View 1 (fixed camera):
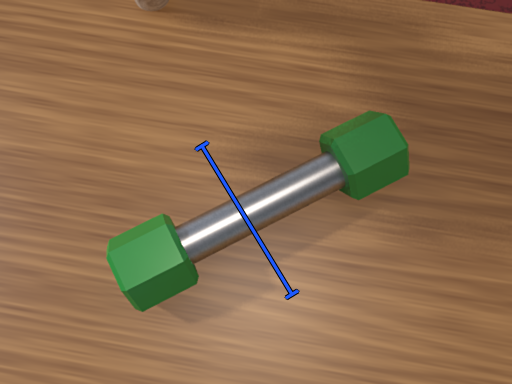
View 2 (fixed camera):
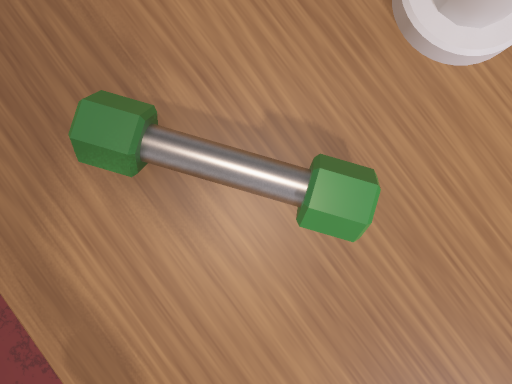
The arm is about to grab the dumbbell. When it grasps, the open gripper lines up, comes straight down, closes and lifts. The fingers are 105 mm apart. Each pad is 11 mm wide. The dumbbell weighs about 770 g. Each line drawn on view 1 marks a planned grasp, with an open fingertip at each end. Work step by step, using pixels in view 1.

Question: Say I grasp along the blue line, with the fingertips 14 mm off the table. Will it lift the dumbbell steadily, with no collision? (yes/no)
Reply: Open fingertips: (201, 145) and (291, 294)
Way in: clear.
The fingers overlap it by 18 mm from their tips.
Width at the pads: 23 mm
Once gripped, the pads press on it head-on.
Weight: about 770 g
Center of mass: (260, 206), 10 mm horizontally from the middle of where it's gripped
The pads can hold that.
Answer: yes
